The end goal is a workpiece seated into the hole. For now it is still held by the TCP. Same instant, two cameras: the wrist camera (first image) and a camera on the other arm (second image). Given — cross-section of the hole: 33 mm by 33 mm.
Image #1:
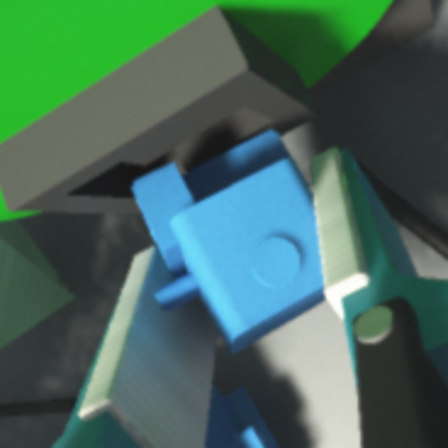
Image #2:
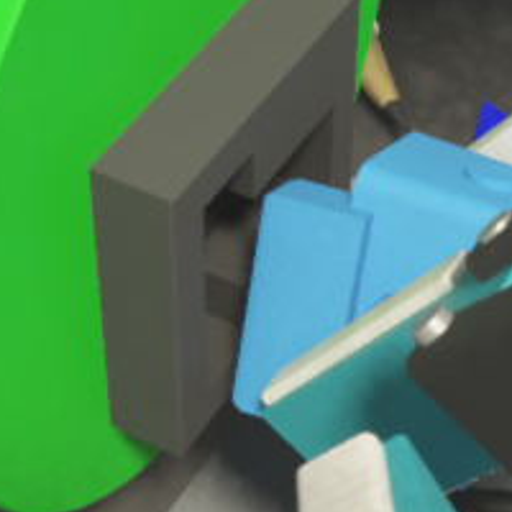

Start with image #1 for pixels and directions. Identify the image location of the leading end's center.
(207, 172)
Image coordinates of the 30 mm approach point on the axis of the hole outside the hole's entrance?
(253, 310)
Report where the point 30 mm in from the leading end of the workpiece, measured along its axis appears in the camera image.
(284, 313)
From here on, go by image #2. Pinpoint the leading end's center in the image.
(290, 270)
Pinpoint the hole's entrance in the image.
(271, 225)
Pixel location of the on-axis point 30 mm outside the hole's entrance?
(483, 310)
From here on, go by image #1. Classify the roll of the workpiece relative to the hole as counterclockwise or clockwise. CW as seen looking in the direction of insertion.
Clockwise
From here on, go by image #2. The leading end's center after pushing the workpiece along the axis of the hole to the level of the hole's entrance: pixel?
(271, 262)
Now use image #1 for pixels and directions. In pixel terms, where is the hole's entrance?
(185, 157)
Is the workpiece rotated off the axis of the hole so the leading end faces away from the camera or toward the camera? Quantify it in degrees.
Away, 4°
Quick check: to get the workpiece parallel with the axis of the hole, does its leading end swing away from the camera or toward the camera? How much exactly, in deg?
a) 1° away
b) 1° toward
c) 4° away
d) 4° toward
d
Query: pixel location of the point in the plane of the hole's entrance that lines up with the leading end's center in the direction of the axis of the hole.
(201, 159)
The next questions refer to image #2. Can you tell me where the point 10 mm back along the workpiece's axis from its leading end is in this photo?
(361, 290)
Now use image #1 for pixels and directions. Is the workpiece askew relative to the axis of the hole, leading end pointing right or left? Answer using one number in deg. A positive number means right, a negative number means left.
-4
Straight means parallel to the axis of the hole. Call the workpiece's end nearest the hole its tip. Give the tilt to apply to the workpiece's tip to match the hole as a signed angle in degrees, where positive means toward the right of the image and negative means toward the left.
+4°
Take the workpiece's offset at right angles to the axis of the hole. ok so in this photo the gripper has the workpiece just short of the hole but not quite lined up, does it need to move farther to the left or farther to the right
farther to the left
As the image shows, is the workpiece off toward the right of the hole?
Yes
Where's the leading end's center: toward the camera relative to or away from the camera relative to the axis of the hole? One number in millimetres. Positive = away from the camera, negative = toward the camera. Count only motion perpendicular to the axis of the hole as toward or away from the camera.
+6.6
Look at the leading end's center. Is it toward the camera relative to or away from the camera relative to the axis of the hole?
Away
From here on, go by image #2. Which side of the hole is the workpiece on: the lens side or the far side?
the far side
